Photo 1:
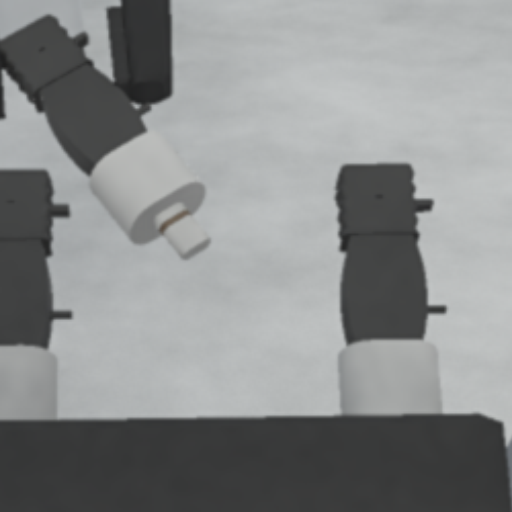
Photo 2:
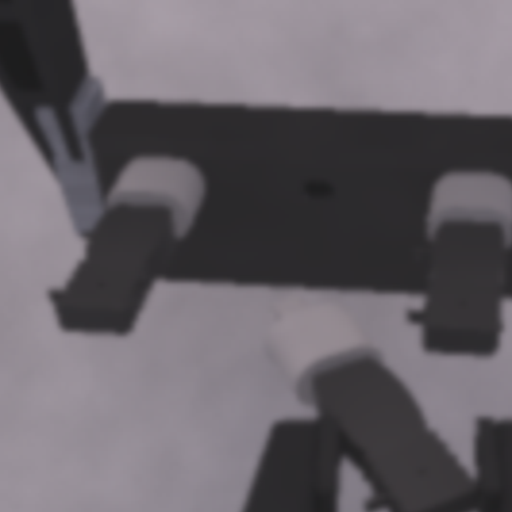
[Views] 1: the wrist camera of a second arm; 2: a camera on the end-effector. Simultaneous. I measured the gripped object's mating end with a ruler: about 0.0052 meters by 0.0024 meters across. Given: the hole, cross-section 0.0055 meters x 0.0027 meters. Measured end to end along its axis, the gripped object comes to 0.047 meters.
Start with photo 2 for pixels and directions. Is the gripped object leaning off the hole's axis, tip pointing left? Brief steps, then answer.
Tip at (286, 305)
30 mm back along its center line: (380, 429)
If it were straight, that would be at (244, 441)
The difference has a component of 126.4 px right
At about 7.79 px/mm, that's 126.4 / 7.79 = 16.2 mm
Its rear end leans asin(16.2 / 30) = 33° that way, so its tip points left
Answer: yes

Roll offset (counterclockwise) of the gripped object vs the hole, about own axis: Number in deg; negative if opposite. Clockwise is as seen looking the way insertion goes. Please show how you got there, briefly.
Across its tip, its midline runs from (270, 310) to (302, 300)
Matched to the hole, that would run from (270, 310) to (302, 300)
So it's rolled about 0°
Answer: 0

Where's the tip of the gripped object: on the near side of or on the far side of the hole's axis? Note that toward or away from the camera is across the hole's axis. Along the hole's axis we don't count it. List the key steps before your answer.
Photo 2: tip at (286, 305), hole at (318, 190)
Photo 1: tip at (197, 249), hole at (199, 430)
Let g be the gap along the axis, d the offset away from photo 2's camera, and s the offset to the right in photo 2
s ≈ 0.7 mm
In photo 2 it looks 17.2 mm out along the axis: 0.51 g + 0.86 d = 17.2
In photo 1 it looks 25.9 mm out along the axis: 0.93 g - 0.36 d - 0.12 s = 25.9
Solving: g = 29.0 mm, d = 2.8 mm
Answer: far side
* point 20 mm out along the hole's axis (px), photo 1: (196, 296)
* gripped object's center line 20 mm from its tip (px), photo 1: (120, 155)
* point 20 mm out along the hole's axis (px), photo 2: (297, 255)
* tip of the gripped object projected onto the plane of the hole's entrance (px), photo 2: (317, 205)
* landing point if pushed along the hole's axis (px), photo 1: (200, 438)
